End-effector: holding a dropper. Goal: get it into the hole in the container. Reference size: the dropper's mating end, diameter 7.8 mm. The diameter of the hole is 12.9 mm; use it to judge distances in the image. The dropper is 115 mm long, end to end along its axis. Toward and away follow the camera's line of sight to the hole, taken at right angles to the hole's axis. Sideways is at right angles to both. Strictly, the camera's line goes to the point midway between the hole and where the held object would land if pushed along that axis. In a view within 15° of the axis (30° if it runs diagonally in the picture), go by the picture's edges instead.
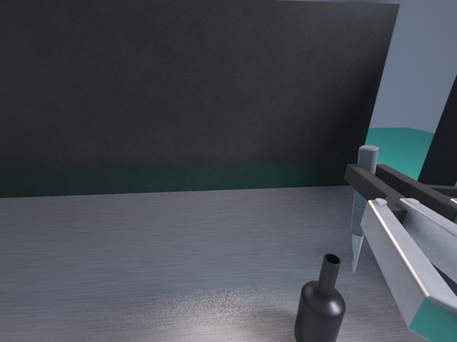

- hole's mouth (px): (332, 258)
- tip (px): (353, 272)
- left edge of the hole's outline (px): (325, 255)
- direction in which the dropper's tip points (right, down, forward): [0.13, 0.92, 0.37]
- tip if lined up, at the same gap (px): (332, 257)
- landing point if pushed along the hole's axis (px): (353, 273)
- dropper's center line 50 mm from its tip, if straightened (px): (367, 225)
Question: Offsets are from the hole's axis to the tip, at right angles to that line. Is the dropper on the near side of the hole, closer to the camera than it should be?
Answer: Yes
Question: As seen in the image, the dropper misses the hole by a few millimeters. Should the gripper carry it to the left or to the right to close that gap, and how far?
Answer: To the left, 19 mm
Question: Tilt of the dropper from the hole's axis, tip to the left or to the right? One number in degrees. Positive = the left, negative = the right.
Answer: -6
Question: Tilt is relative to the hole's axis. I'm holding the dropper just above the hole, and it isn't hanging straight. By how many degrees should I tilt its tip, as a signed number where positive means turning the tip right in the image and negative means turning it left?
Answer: -6°
